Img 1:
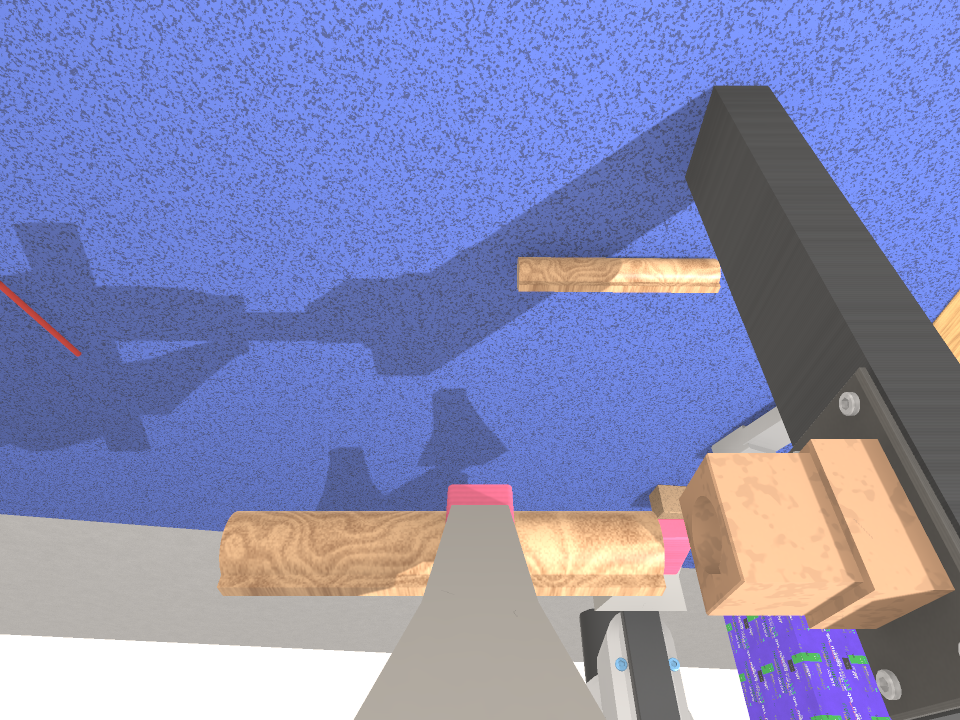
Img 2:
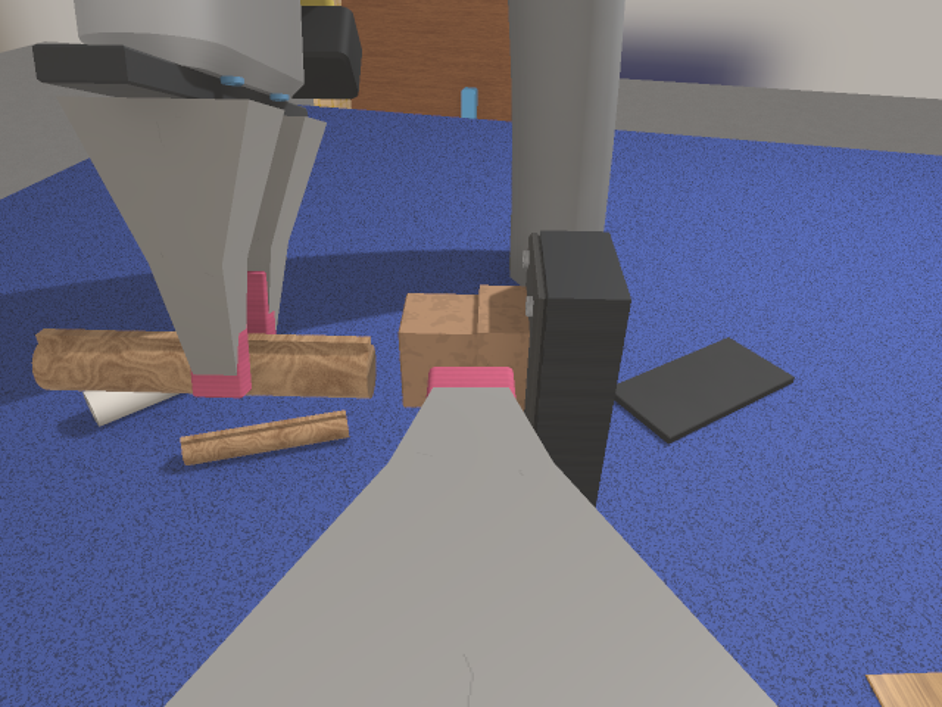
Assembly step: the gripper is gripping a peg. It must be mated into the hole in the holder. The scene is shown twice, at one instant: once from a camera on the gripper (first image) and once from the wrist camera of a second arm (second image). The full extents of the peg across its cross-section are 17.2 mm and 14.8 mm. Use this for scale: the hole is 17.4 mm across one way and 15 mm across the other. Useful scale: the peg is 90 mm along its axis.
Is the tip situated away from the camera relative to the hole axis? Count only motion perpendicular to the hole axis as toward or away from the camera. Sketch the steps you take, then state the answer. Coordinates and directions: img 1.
Img 1: tip at (653, 546), hole at (705, 534)
Img 2: tip at (371, 371), hole at (404, 349)
Let g be the gap along the axis, d the offset away from img 1's camera, and s the offset downward in img 1
s ≈ 2.5 mm
In img 1 it looks 10.8 mm out along the axis: 0.93 g + 0.36 d = 10.8
In img 2 it looks 6.2 mm across the axis (down is positive): 0.84 d - 0.55 s = 6.2
Solving: g = 8.1 mm, d = 9.0 mm
So: Yes
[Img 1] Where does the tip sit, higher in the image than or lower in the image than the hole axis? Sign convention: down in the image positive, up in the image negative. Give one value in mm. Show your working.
Tip at (653, 546), hole at (705, 534)
Gap along the axis ≈ 8.1 mm
Pushed straight in, it lands at (691, 546)
Its miss has a component of 12.5 px down in the image
Scale that way ≈ 5.09 px/mm
Offset = 12.5 / 5.09 = 2.5 mm
So: +2.5
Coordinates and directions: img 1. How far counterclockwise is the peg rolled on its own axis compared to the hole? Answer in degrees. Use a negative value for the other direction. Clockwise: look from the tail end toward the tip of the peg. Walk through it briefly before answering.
Across its tip, its midline runs from (645, 511) to (662, 585)
Matched to the hole, that would run from (646, 508) to (661, 587)
So it's rolled about 7° counterclockwise
So: +7
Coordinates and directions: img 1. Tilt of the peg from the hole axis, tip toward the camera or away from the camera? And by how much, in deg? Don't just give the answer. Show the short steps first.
Tip at (653, 546)
50 mm back along its center line: (420, 546)
If it were straight, that would be at (420, 546)
The difference has a component of 0.0 px toward the camera
At about 0.47 px/mm, that's 0.0 / 0.47 = 0.0 mm
Its tail end leans asin(0.0 / 50) = 0° that way
So: 0°
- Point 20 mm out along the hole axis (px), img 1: (606, 534)
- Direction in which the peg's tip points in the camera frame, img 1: [1.00, 0.00, 0.00]
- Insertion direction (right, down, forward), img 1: [1.00, 0.00, 0.00]
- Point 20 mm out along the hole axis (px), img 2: (334, 348)
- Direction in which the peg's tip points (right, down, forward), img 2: [1.00, 0.02, -0.02]
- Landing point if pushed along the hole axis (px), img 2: (401, 372)
